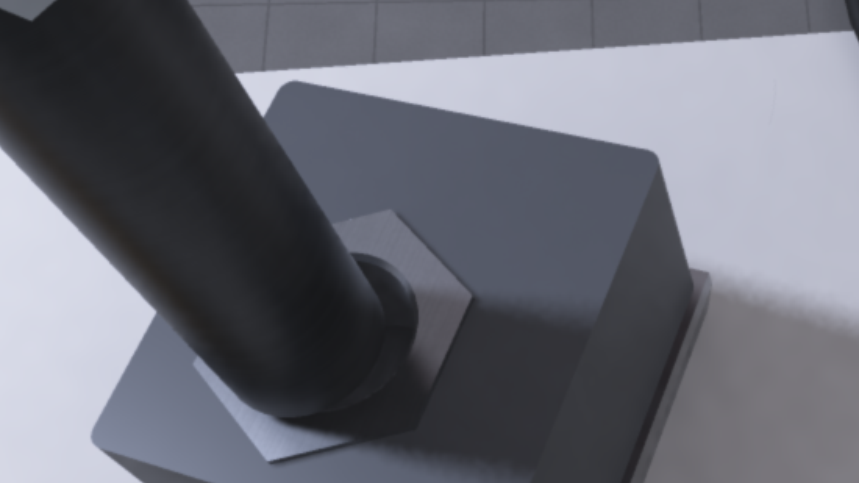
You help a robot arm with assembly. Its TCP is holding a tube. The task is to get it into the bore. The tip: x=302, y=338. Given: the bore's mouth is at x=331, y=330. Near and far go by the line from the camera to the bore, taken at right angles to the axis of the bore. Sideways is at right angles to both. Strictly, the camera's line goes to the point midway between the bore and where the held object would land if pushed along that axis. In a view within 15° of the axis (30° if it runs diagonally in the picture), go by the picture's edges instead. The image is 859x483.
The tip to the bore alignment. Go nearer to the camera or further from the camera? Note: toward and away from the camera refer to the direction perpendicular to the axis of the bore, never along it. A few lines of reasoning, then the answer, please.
Tip at x=302, y=338, bore at x=331, y=330
Gap along the axis ≈ 4.4 mm
Pushed straight in, it lands at x=311, y=349
Its miss has a component of 3.4 px nearer to the camera
Scale that way ≈ 4.39 px/mm
Offset = 3.4 / 4.39 = 0.8 mm
So: further

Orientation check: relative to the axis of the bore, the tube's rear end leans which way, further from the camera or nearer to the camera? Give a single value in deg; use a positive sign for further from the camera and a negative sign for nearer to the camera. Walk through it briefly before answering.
Tip at x=302, y=338
50 mm back along its center line: x=187, y=192
If it were straight, that would be at x=178, y=188
The difference has a component of 8.3 px nearer to the camera
At about 4.92 px/mm, that's 8.3 / 4.92 = 1.7 mm
Its rear end leans asin(1.7 / 50) = 2° that way, so its tip points further from the camera
So: -2

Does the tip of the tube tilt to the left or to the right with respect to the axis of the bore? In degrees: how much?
1° left

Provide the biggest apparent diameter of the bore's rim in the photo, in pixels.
171

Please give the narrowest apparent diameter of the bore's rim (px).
137

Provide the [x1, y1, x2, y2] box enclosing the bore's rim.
[251, 257, 412, 406]

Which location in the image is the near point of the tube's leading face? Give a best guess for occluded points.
x=347, y=396

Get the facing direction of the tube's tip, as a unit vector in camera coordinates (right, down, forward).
[0.15, 0.45, 0.88]

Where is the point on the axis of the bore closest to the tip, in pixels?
x=322, y=319
